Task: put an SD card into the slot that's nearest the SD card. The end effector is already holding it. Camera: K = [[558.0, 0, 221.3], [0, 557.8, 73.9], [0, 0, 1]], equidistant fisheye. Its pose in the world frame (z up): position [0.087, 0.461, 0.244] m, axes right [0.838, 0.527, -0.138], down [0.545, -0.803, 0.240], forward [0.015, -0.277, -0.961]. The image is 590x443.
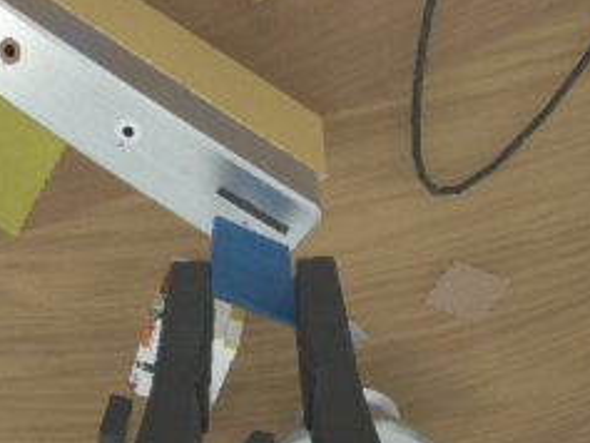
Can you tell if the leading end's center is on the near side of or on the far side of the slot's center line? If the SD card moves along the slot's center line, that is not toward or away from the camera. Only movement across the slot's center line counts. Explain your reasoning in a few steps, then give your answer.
Leading end at x=251, y=232, slot at x=253, y=211
Gap along the axis ≈ 10.0 mm
Pushed straight in, it lands at x=254, y=216
Its miss has a component of 4.6 px to the far side
Scale that way ≈ 2.87 px/mm
Offset = 4.6 / 2.87 = 1.6 mm
Answer: far side

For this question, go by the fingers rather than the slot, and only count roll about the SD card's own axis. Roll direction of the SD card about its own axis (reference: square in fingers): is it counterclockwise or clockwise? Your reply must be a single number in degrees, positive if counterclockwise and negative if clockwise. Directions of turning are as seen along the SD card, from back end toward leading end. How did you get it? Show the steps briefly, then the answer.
Across its leading end, its midline runs from x=214, y=216 to x=287, y=248
Square in the fingers, that would run from x=210, y=234 to x=293, y=231
So it's rolled about 31° clockwise
Answer: -31

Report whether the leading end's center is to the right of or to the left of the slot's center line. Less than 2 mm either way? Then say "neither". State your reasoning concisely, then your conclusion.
Leading end at x=251, y=232, slot at x=253, y=211
Gap along the axis ≈ 10.0 mm
Pushed straight in, it lands at x=254, y=216
Its miss has a component of 2.0 px right
Scale that way ≈ 3.3 px/mm
Offset = 2.0 / 3.3 = 0.6 mm
Answer: neither

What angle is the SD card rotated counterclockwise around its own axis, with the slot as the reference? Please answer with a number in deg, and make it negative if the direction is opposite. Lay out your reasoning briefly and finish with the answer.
Across its leading end, its midline runs from x=214, y=216 to x=287, y=248
Matched to the slot, that would run from x=216, y=214 to x=285, y=249
So it's rolled about 4° counterclockwise
Answer: 4

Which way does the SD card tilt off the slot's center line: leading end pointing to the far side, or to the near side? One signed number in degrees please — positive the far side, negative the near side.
-5

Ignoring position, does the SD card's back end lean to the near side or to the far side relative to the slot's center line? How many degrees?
far side, 5 deg

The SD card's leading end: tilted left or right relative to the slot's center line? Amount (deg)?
left, 7 deg

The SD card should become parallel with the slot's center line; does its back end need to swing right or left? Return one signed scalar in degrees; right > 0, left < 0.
-7

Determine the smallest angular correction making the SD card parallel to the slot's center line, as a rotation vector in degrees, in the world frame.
[-2, -9, 0]

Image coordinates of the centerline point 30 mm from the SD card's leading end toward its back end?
x=253, y=304

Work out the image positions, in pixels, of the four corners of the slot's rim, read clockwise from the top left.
x=221, y=186, x=290, y=228, x=284, y=236, x=215, y=194

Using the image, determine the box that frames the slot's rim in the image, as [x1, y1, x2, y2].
[215, 186, 290, 236]

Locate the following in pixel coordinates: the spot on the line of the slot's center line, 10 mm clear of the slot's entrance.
x=250, y=227

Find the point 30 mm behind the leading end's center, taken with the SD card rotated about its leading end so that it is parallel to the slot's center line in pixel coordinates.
x=240, y=294
